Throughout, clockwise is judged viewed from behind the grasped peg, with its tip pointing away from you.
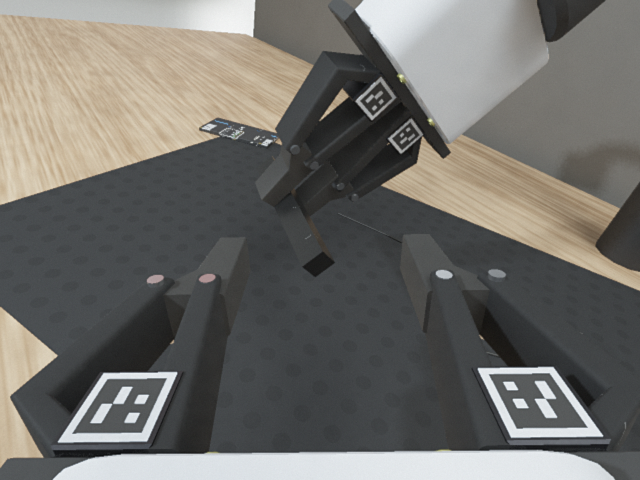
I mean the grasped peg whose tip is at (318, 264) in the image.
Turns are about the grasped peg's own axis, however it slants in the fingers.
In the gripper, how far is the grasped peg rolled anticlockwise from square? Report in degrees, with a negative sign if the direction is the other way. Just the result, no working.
+9

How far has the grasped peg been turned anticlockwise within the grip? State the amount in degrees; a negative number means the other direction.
+9
